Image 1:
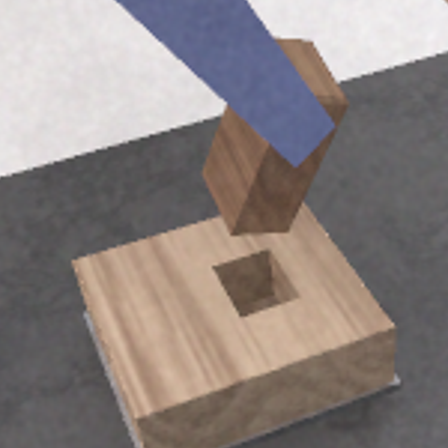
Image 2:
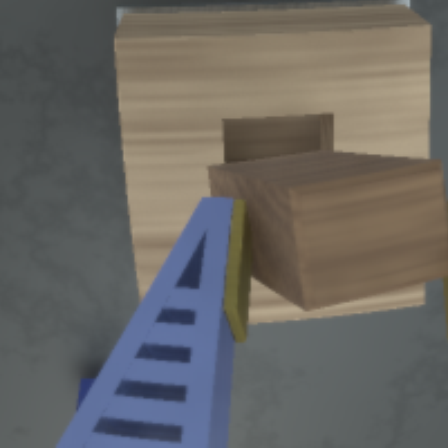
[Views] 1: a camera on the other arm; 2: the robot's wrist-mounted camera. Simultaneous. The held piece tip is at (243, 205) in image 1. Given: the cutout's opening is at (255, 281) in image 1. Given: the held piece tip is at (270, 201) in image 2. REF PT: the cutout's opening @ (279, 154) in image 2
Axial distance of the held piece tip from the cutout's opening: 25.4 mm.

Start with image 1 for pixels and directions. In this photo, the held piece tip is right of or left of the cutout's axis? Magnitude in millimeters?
0.6 mm left

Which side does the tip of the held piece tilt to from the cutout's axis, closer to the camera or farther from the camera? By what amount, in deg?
8° farther

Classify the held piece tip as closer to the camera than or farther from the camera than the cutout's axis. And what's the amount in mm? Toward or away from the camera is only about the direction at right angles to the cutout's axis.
4.7 mm farther
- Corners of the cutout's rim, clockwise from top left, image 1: (211, 266), (269, 248), (301, 297), (240, 318)
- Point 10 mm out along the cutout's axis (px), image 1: (252, 256)
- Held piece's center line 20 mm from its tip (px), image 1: (265, 153)
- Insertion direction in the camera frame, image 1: [0.02, 0.70, 0.71]
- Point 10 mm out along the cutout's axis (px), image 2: (284, 172)
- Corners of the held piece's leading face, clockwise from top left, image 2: (212, 170), (316, 156), (326, 230), (222, 247)
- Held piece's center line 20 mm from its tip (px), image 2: (306, 213)
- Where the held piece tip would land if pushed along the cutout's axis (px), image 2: (258, 152)
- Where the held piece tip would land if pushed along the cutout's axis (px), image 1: (252, 272)

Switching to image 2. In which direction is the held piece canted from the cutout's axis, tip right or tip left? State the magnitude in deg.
17° left

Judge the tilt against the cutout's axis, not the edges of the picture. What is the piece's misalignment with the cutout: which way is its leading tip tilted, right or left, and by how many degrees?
Left, 17 degrees
